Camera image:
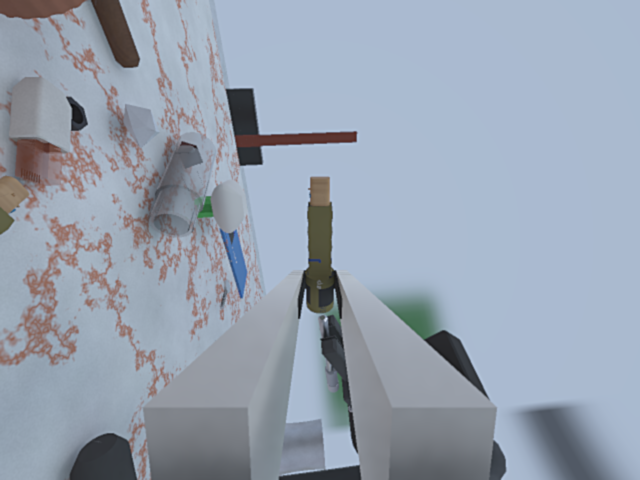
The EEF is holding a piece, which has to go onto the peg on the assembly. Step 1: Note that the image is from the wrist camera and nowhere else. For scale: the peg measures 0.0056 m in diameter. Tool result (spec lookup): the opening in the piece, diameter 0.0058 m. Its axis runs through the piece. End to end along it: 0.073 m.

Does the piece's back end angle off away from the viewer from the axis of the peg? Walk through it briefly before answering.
Leading end at [319, 304]
50 mm back along its center line: [319, 224]
If it were straight, that would be at [308, 233]
The difference has a component of 8.6 px away from the viewer
At about 1.19 px/mm, that's 8.6 / 1.19 = 7.2 mm
Its back end leans asin(7.2 / 50) = 8° that way, so its leading end points toward the viewer
Answer: Yes

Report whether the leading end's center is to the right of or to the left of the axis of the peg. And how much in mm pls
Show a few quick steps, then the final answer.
Leading end at [319, 304], peg at [322, 317]
Gap along the axis ≈ 11.4 mm
Pushed straight on, it lands at [321, 316]
Its miss has a component of 0.4 px to the left
Scale that way ≈ 1.68 px/mm
Offset = 0.4 / 1.68 = 0.2 mm
Answer: Left, 0.2 mm

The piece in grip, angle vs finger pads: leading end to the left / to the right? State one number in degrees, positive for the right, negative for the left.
0

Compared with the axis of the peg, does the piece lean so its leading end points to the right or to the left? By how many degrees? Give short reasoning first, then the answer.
Leading end at [319, 304]
50 mm back along its center line: [319, 224]
If it were straight, that would be at [308, 233]
The difference has a component of 12.8 px to the right
At about 2.12 px/mm, that's 12.8 / 2.12 = 6.0 mm
Its back end leans asin(6.0 / 50) = 7° that way, so its leading end points to the left
Answer: Left, 7°

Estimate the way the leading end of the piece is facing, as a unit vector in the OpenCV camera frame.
[0.00, 0.89, 0.46]

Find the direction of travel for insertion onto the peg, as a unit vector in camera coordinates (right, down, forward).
[0.10, 0.80, 0.60]

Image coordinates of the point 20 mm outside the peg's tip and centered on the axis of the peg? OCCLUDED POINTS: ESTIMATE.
[318, 294]
